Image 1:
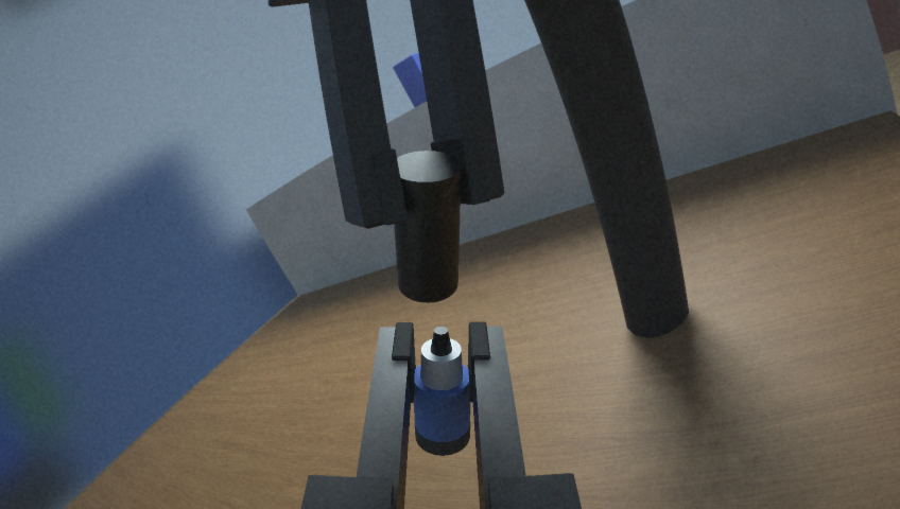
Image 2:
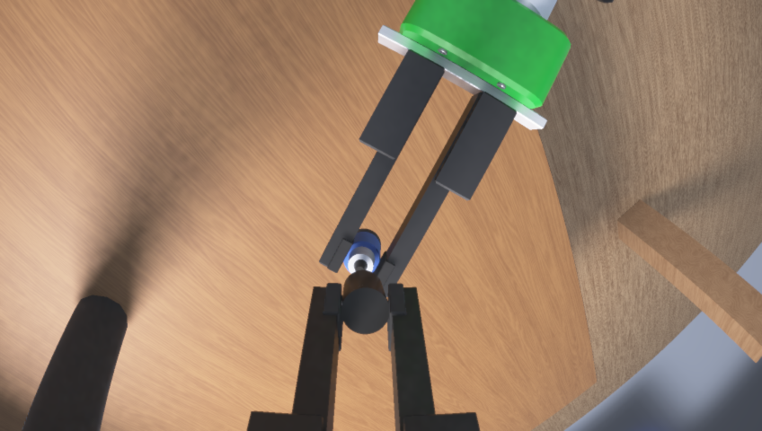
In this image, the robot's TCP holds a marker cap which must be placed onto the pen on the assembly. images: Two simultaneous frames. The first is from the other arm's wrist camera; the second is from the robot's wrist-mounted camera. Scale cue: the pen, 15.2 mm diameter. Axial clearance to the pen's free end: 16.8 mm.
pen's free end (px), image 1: [440, 330]
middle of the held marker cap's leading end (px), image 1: [428, 283]
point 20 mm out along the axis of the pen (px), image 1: [440, 277]
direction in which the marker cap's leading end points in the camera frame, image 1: [-0.01, 0.80, 0.60]
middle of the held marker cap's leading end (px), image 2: [363, 288]
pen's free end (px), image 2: [359, 270]
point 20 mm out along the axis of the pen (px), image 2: [357, 284]
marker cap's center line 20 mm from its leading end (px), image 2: [364, 298]
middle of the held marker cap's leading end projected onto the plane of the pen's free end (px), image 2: [364, 277]
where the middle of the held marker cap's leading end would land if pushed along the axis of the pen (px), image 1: [429, 326]

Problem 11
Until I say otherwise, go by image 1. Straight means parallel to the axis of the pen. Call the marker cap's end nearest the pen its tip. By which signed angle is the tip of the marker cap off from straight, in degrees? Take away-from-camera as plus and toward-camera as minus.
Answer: +10°

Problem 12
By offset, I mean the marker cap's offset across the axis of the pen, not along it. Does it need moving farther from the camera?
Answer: No.

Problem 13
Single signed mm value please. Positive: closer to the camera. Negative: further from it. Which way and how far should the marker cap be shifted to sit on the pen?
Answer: 2

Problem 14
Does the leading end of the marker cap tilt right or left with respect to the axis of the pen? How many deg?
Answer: 0 degrees

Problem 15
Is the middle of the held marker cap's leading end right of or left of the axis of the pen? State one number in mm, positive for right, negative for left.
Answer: -4

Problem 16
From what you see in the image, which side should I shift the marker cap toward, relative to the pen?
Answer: The right
